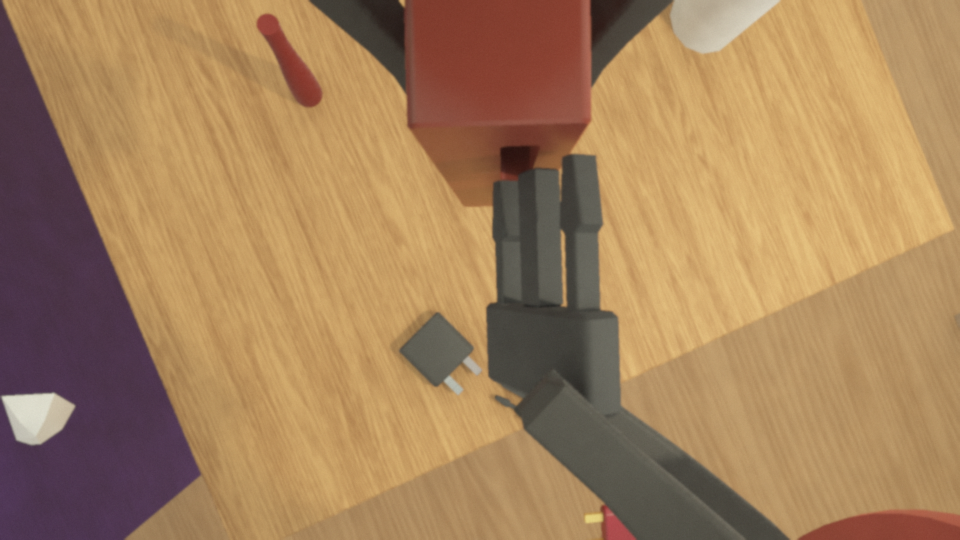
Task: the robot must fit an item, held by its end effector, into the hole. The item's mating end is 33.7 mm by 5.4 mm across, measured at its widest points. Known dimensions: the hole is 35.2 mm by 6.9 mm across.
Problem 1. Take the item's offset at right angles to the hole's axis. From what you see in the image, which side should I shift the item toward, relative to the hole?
The left
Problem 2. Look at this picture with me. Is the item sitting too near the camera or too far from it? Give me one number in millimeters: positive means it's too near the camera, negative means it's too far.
+3 mm
